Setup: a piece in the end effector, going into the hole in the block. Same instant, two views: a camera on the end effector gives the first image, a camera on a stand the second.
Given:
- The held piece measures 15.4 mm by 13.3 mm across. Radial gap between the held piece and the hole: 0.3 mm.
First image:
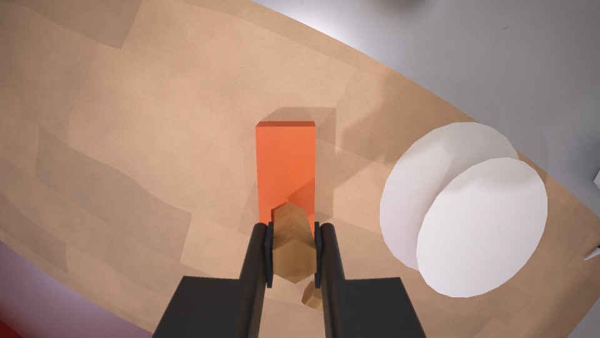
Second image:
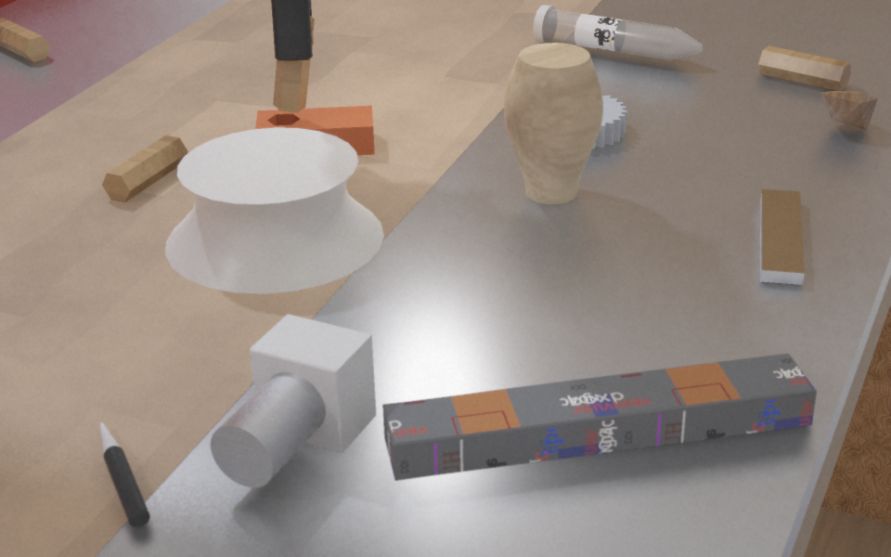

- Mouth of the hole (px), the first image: (286,217)
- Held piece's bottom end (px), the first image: (290,218)
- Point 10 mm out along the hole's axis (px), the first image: (285,227)
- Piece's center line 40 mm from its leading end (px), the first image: (294,255)
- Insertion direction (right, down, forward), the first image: [0.00, -0.31, 0.95]
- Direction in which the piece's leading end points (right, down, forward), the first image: [-0.06, -0.15, 0.99]
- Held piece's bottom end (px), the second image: (289,105)
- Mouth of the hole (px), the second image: (283,119)
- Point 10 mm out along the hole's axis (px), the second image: (282,99)
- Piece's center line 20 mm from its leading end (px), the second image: (292,67)
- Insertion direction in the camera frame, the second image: [0.02, 0.87, 0.50]
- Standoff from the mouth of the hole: 8 mm
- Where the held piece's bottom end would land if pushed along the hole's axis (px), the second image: (290,121)
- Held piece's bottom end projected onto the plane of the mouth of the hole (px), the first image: (290,211)
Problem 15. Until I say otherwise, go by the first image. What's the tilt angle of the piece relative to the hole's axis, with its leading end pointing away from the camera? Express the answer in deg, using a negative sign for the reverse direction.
10
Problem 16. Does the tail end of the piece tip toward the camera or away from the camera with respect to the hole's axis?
Toward
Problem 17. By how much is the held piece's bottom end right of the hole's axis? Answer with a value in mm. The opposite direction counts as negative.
2
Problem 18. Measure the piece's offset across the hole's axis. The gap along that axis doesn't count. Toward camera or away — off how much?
4 mm toward the camera.
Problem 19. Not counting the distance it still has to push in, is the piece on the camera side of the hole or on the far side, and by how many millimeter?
On the camera side, 4 mm.
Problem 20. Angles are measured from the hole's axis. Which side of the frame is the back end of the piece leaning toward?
Right
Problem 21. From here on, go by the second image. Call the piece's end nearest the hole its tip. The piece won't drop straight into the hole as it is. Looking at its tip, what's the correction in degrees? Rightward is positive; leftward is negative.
+9°
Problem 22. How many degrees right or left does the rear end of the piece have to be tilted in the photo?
9° left.
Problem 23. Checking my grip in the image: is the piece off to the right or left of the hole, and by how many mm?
Right, 3 mm
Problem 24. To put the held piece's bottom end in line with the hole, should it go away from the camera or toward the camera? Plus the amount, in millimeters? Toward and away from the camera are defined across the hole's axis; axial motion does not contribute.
Away, 2 mm
